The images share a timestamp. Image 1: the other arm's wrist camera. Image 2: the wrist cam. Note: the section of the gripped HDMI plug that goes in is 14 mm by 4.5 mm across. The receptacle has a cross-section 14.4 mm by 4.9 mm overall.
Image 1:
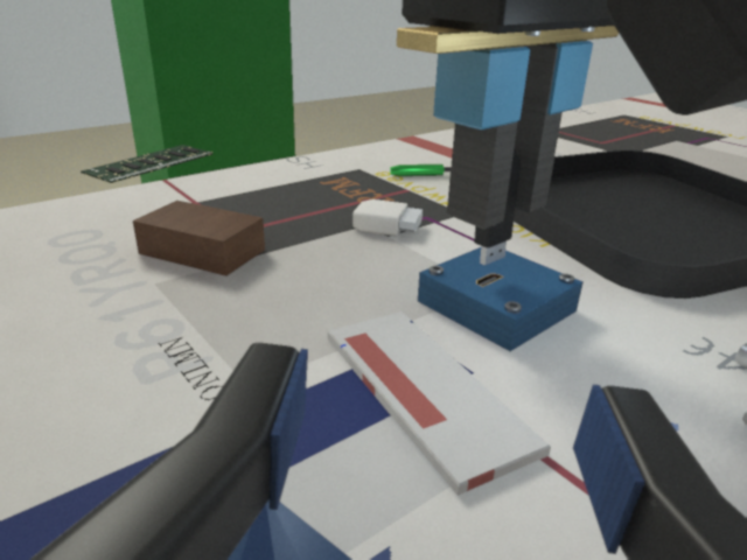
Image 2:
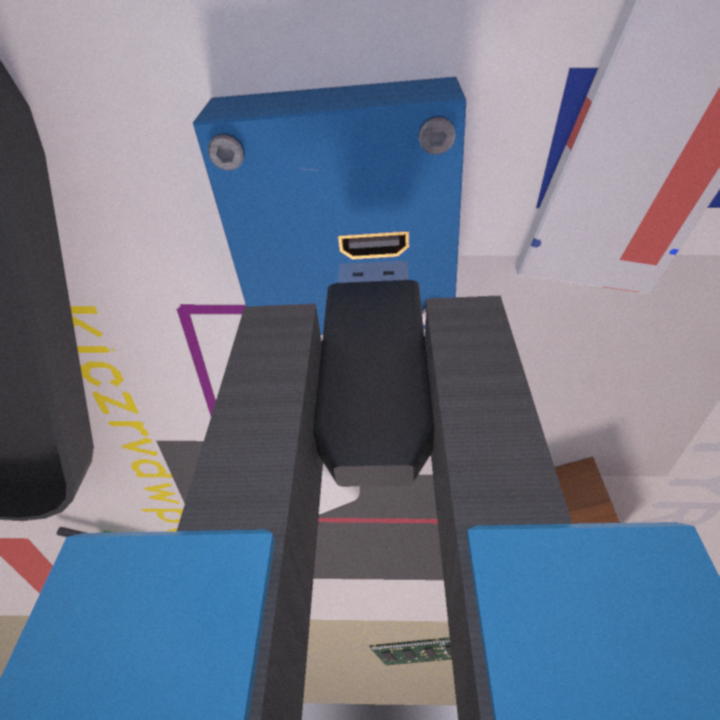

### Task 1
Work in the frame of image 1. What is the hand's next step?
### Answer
It's lined up and straight, so guide it straight in.
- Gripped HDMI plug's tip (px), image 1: (491, 259)
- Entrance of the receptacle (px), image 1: (488, 279)
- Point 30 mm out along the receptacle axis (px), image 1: (496, 218)
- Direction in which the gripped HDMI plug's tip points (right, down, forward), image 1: [0.00, 0.89, 0.45]
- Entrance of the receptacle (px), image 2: (374, 245)
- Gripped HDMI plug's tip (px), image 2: (373, 270)
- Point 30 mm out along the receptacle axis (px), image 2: (374, 331)
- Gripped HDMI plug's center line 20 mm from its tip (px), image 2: (373, 335)
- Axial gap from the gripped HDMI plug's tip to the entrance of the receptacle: 9.9 mm
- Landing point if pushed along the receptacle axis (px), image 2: (373, 246)
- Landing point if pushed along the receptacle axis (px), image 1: (488, 279)
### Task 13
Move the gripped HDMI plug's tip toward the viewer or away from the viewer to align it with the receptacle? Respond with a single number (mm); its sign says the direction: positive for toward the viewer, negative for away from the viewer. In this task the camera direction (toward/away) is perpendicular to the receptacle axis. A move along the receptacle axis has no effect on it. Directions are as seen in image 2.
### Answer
0.1
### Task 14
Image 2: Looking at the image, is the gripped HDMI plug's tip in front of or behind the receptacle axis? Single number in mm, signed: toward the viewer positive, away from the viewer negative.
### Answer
-0.1
